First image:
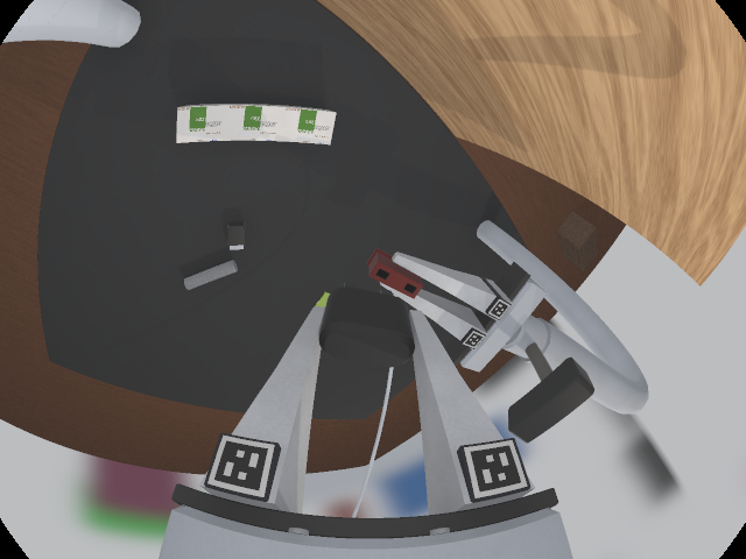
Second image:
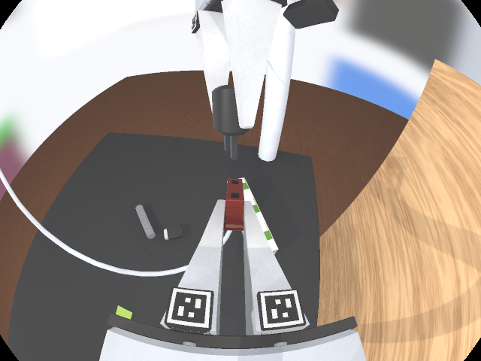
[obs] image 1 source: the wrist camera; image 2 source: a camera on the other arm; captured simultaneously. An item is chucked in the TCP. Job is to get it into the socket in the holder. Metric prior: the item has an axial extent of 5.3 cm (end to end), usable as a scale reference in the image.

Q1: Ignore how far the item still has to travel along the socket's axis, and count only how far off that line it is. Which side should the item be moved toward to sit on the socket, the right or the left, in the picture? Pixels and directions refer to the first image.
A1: right

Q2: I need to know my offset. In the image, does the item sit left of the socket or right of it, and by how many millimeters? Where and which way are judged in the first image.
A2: Left of it, 19 mm

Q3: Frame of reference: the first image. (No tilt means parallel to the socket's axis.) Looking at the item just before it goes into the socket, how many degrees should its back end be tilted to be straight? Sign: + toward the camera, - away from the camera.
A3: +4°

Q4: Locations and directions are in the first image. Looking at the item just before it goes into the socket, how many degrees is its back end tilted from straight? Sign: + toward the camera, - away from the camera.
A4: -4°

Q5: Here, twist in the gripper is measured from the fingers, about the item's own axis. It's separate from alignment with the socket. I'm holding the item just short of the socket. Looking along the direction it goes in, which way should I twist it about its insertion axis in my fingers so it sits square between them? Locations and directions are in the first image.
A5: Counterclockwise

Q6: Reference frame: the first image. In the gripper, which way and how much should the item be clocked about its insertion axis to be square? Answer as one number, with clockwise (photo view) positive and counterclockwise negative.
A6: -11°

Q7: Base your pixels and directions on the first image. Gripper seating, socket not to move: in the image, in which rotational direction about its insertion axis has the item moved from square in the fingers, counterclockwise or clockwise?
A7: Clockwise

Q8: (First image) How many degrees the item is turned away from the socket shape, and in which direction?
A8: 15° counterclockwise

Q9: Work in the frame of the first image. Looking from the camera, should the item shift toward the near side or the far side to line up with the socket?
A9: Far side
